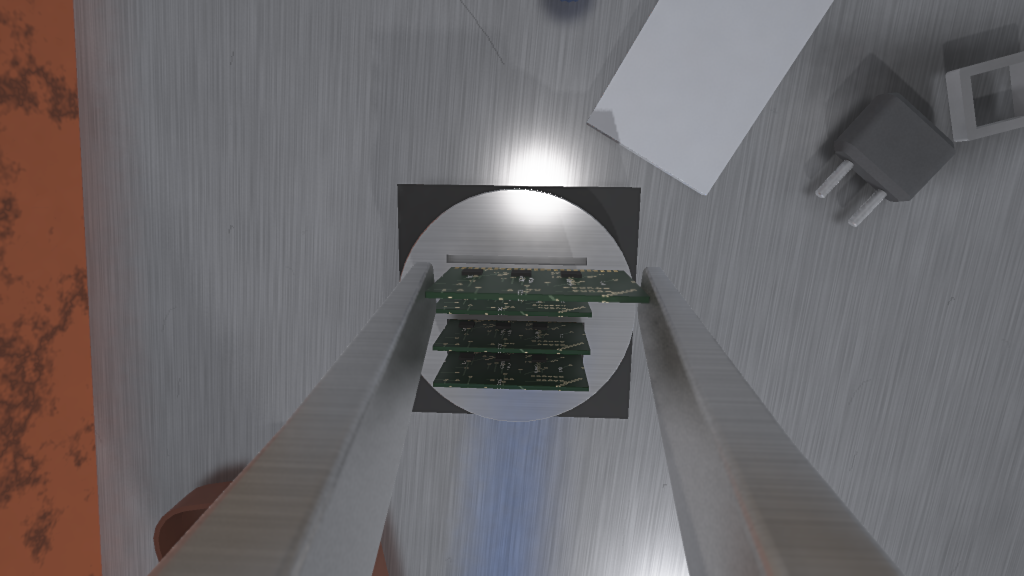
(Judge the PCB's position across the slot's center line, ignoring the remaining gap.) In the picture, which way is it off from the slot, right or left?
right
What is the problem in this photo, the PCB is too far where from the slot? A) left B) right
B
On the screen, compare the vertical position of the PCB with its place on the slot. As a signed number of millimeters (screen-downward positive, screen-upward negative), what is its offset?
-2.6 mm
